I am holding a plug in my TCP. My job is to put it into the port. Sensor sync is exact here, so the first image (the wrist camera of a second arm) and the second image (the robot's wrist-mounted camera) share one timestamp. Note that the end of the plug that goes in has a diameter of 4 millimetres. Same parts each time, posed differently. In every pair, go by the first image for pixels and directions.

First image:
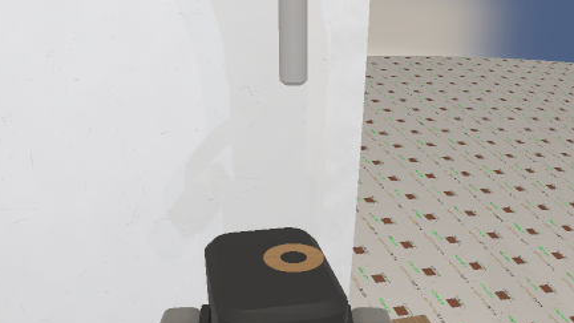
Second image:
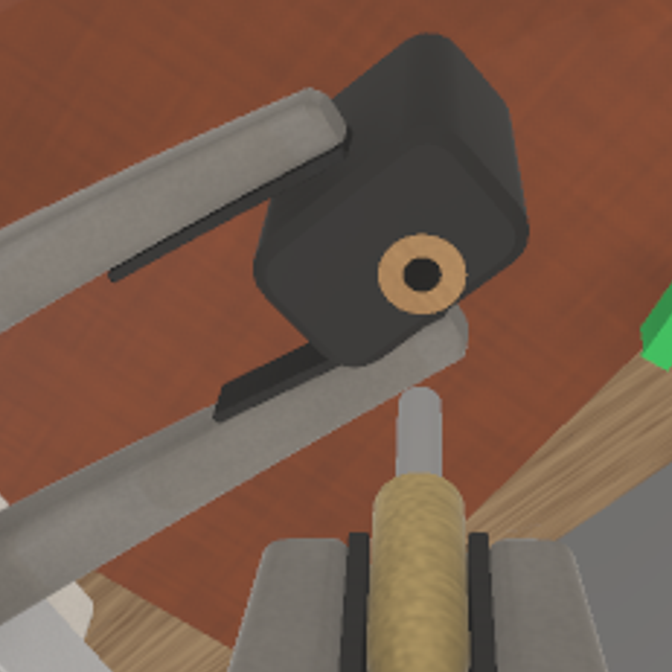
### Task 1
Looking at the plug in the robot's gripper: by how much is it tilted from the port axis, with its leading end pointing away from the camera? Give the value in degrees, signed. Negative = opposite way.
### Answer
-0.1
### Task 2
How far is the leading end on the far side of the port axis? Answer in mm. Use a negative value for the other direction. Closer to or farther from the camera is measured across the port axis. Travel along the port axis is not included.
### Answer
-0.1
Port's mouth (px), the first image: (293, 257)

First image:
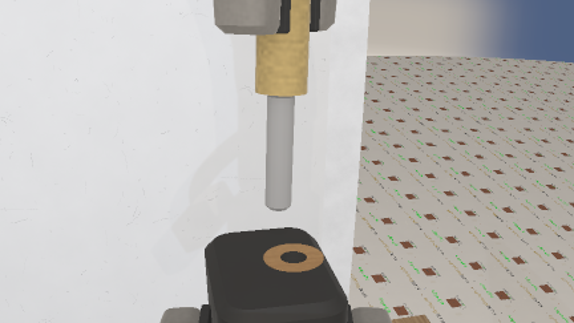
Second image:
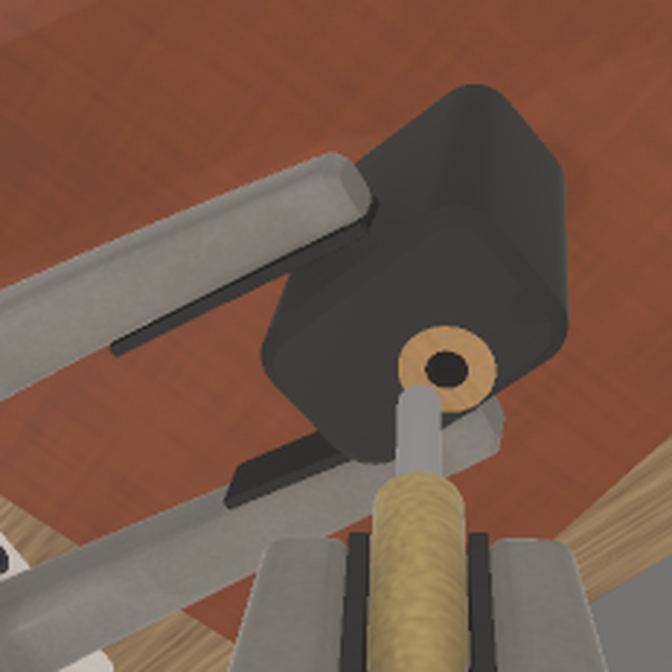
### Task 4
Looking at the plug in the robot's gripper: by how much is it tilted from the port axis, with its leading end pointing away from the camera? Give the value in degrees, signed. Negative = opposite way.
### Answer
-4.0
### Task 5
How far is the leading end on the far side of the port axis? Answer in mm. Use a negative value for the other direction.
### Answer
-1.0
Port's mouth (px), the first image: (293, 257)

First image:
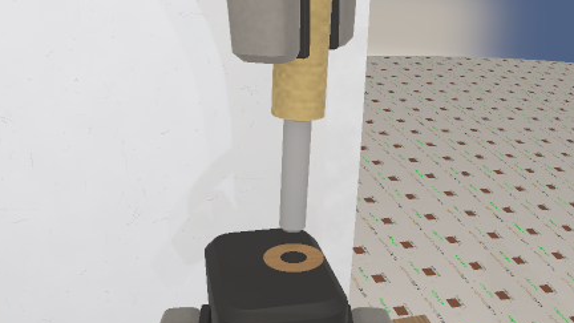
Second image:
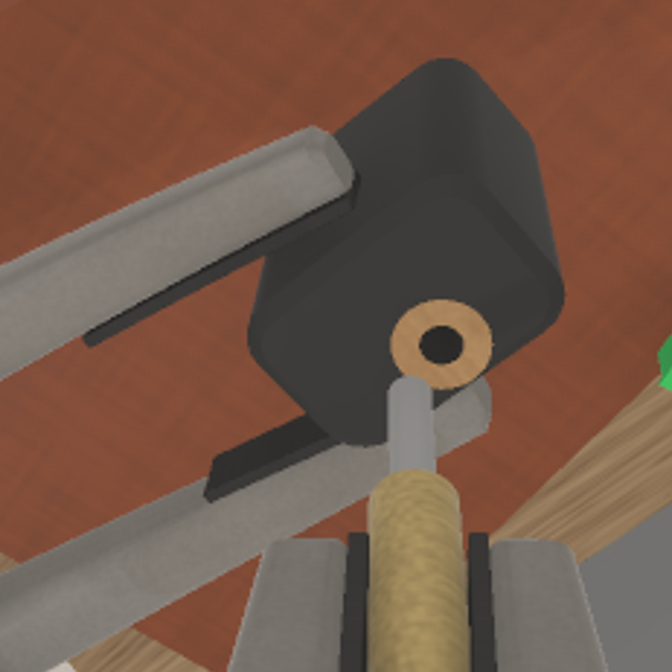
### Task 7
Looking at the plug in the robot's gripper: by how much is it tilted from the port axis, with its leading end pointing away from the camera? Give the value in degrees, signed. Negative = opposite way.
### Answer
-0.4
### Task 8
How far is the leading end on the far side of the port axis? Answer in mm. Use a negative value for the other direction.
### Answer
-3.3
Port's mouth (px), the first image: (293, 257)
